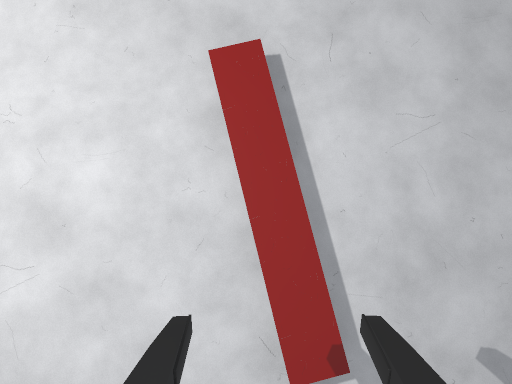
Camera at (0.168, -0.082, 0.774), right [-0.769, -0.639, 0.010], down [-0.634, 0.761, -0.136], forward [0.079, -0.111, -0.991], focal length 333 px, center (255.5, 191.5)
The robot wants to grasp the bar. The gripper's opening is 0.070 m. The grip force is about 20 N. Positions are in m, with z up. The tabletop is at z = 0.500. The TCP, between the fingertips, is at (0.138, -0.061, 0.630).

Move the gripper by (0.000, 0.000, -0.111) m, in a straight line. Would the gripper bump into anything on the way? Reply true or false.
true

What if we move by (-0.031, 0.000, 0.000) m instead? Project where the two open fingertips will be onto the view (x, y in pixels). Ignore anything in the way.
(249, 373) and (420, 372)

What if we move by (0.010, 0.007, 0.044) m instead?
(120, 358) and (368, 357)

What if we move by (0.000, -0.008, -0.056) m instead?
(218, 287) and (338, 287)

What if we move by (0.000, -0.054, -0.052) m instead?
(268, 227) and (387, 227)

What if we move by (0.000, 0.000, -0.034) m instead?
(203, 306) and (339, 306)

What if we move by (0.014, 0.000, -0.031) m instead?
(182, 289) and (320, 289)

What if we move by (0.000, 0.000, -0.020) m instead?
(199, 312) and (347, 312)

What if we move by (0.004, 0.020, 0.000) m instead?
(150, 356) and (322, 355)
